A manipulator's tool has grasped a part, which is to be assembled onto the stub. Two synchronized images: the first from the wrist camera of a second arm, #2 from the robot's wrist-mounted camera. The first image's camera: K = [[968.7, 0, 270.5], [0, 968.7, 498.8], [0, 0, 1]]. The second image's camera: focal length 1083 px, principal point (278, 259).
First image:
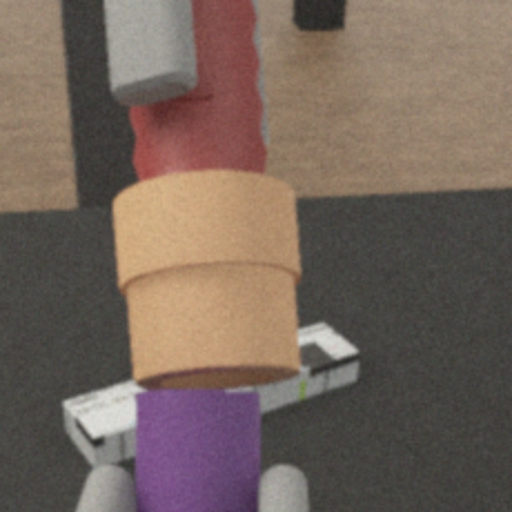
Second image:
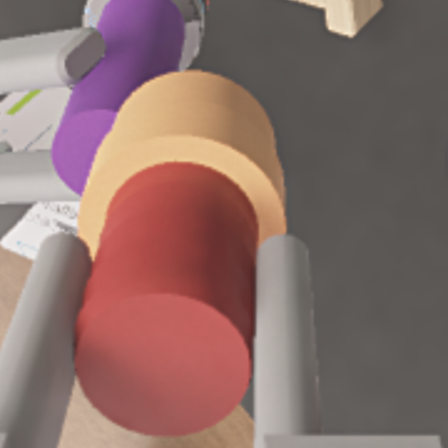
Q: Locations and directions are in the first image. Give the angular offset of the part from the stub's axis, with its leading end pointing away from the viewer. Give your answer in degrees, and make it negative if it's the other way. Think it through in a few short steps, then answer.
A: Leading end at (218, 380)
50 mm back along its center line: (196, 107)
If it were straight, that would be at (217, 100)
The difference has a component of 6.2 px away from the viewer
At about 2.01 px/mm, that's 6.2 / 2.01 = 3.1 mm
Its tail end leans asin(3.1 / 50) = 4° that way, so its leading end points toward the viewer
=> -4

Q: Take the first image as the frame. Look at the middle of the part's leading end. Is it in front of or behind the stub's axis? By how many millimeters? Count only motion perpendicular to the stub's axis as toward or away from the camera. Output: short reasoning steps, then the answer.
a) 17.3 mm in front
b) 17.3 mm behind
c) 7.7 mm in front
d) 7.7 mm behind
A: The first image: leading end at (218, 380), stub at (198, 393)
The second image: leading end at (193, 148), stub at (105, 158)
Let g be the gap along the axis, d the offset away from the first image's camera, and s the offset to the right in the first image
s ≈ 3.5 mm
In the first image it looks 2.5 mm out along the axis: 1.0 g - 0.06 d = 2.5
In the second image it looks 14.9 mm across the axis (right is positive): 0.72 d + 0.69 s = 14.9
Solving: g = 3.5 mm, d = 17.3 mm
=> b

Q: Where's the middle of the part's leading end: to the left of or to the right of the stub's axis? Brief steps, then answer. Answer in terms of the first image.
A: Leading end at (218, 380), stub at (198, 393)
Gap along the axis ≈ 3.6 mm
Pushed straight on, it lands at (218, 400)
Its miss has a component of 20.2 px to the right
Scale that way ≈ 5.8 px/mm
Offset = 20.2 / 5.8 = 3.5 mm
=> Right

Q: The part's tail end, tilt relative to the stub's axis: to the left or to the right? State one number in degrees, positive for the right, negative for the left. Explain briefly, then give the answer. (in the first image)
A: Leading end at (218, 380)
50 mm back along its center line: (196, 107)
If it were straight, that would be at (217, 100)
The difference has a component of 20.7 px to the left
At about 5.55 px/mm, that's 20.7 / 5.55 = 3.7 mm
Its tail end leans asin(3.7 / 50) = 4° that way, so its leading end points to the right
=> -4
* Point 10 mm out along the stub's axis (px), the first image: (197, 332)
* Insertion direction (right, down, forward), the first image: [0.00, 1.00, 0.04]
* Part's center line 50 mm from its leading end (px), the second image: (173, 289)
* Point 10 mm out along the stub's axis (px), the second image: (97, 185)
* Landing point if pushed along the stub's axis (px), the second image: (195, 139)

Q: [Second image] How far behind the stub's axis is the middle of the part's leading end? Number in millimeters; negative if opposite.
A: -8.4

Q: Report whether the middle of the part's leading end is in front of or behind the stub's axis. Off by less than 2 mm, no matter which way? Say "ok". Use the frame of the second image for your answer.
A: In front

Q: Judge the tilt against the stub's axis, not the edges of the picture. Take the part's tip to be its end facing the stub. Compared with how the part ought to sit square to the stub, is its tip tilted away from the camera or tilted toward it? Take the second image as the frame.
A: Away from the camera

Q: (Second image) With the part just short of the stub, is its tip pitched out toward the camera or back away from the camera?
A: Back away from the camera
